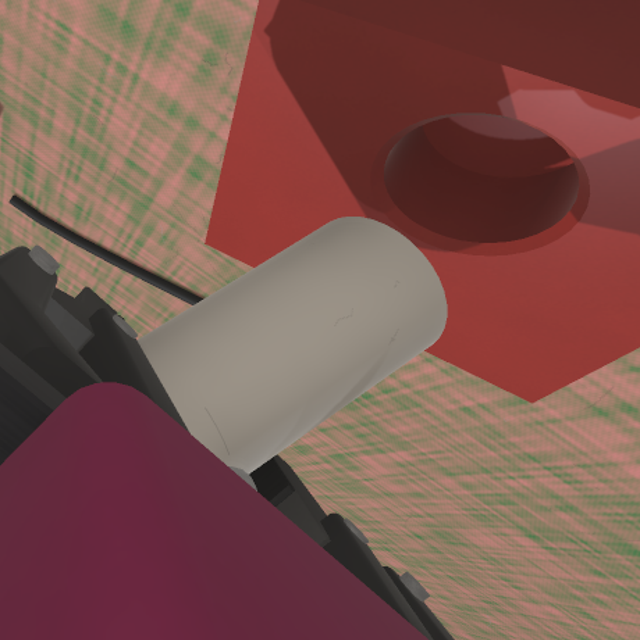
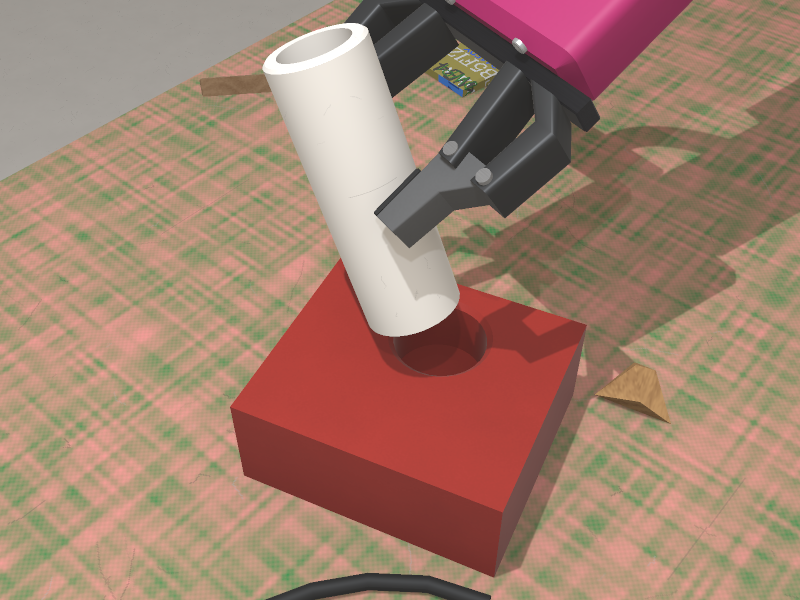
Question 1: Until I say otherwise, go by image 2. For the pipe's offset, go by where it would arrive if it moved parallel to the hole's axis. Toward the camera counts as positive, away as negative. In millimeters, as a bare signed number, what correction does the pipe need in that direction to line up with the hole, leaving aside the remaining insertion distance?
-7.4

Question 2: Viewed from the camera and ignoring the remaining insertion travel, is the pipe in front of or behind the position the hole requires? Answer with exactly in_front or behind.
in_front

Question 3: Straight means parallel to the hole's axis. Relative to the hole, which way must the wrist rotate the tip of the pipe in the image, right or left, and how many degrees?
Left, 18.5 degrees

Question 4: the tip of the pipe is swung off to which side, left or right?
right

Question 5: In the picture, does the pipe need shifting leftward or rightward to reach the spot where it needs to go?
It needs shifting rightward.

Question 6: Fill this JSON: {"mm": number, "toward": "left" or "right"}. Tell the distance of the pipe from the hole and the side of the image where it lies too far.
{"mm": 9.4, "toward": "left"}

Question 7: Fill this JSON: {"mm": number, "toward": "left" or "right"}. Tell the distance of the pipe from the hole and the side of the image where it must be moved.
{"mm": 9.4, "toward": "right"}

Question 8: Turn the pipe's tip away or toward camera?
away

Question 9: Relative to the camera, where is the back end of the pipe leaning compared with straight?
Away from the camera
